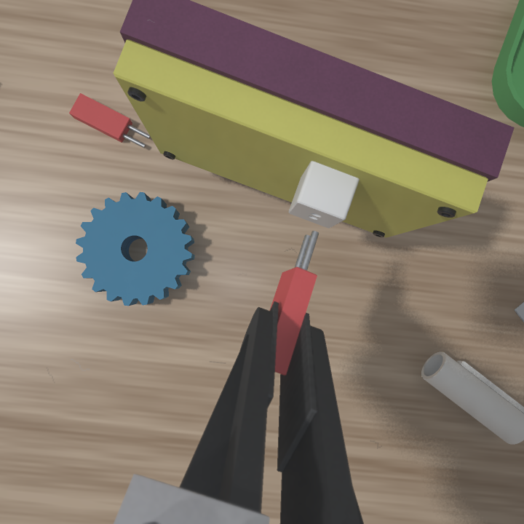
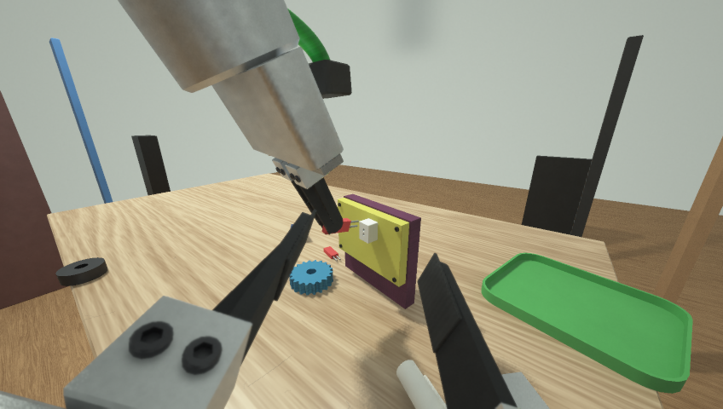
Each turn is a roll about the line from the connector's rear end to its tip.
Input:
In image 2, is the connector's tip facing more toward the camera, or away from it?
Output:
Away
